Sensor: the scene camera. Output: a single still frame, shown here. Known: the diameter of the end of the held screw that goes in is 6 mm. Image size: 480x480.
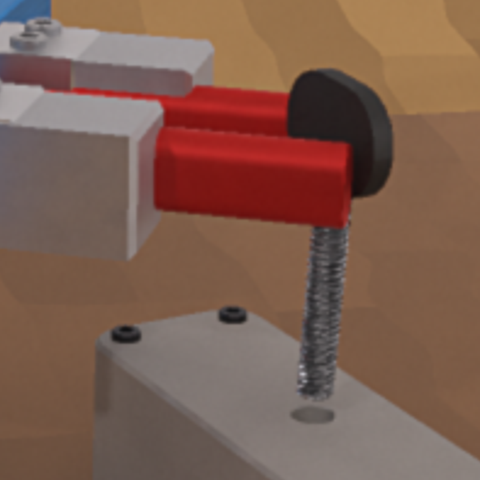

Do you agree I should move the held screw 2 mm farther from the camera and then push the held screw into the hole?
No. Swing the held screw's back end 2 degrees left, pivoting on its leading end. Then make that move, and push it straight in.

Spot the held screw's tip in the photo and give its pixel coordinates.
(314, 393)

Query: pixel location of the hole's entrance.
(313, 414)

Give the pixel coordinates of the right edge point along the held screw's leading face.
(333, 395)

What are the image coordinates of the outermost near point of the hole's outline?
(312, 423)

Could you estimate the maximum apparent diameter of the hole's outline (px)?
44

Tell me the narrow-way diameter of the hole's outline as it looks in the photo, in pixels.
18

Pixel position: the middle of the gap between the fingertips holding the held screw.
(360, 163)

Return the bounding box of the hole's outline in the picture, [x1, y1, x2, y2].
[291, 405, 335, 423]

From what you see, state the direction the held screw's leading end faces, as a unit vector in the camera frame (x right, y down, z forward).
[-0.06, 0.94, 0.34]

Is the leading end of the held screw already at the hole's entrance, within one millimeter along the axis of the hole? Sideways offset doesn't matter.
no

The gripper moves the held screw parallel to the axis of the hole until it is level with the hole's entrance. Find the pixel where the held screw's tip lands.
(313, 418)

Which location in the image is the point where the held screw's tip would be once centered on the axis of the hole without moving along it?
(314, 389)

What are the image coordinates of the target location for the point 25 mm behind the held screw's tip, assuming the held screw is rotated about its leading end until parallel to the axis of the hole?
(321, 240)

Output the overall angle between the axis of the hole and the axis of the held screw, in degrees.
3
